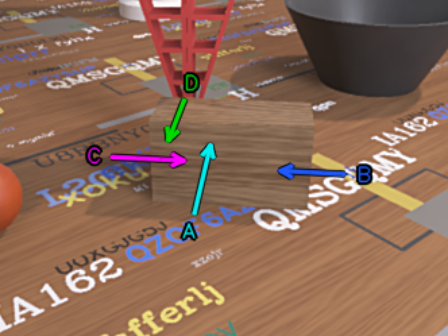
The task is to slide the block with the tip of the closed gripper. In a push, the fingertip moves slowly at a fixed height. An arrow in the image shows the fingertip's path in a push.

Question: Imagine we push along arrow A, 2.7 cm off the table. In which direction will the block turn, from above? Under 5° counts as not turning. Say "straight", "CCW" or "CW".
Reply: CW
